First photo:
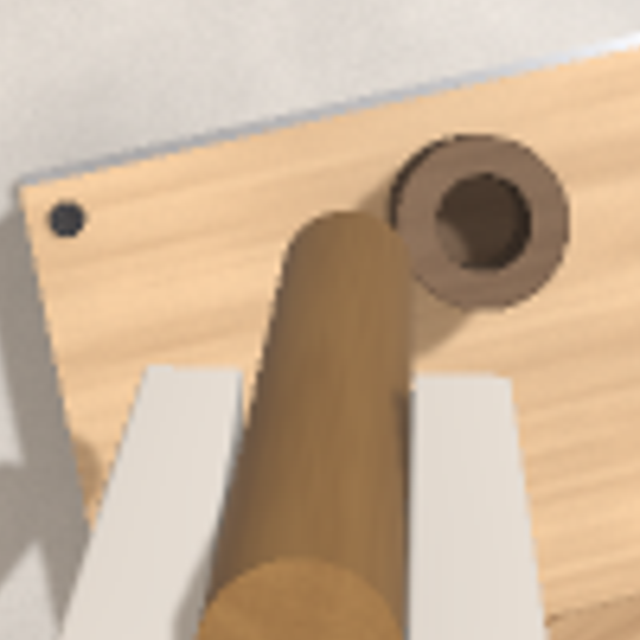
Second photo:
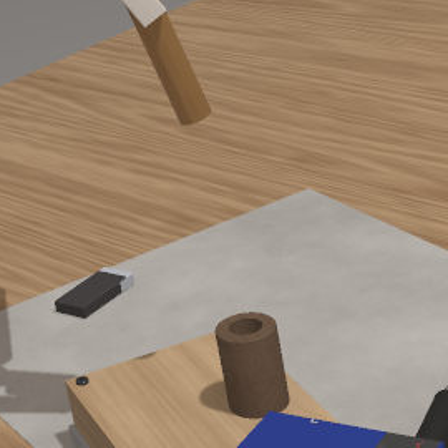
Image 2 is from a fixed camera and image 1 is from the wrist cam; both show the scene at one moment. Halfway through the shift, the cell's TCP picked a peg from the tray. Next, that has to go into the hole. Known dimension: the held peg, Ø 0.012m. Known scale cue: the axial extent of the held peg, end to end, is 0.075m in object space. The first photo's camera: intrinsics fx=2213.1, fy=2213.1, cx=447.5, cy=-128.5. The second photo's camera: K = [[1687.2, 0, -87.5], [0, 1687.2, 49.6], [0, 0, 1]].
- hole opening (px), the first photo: x=483, y=222
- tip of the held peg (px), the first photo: x=347, y=274
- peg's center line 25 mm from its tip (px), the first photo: x=336, y=367
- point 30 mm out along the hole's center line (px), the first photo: x=506, y=233
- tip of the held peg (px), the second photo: x=195, y=117
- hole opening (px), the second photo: x=245, y=326
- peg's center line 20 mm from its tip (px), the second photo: x=173, y=67
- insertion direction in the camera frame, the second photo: [0.22, 0.93, 0.29]
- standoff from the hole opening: 74.7 mm
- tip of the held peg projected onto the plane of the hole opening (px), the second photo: x=230, y=304
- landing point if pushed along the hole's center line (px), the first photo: x=333, y=237
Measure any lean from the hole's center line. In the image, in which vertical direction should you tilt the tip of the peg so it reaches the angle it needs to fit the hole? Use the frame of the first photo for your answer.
Down
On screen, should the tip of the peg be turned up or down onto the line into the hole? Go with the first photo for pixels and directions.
down
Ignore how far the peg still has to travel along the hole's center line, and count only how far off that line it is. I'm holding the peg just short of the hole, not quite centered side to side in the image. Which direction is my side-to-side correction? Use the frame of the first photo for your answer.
Rightward.
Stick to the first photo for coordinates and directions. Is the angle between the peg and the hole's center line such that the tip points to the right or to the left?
right
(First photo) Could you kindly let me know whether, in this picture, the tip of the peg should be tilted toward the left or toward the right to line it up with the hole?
The tip should be tilted toward the left.
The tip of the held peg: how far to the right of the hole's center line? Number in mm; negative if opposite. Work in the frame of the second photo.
-3.9
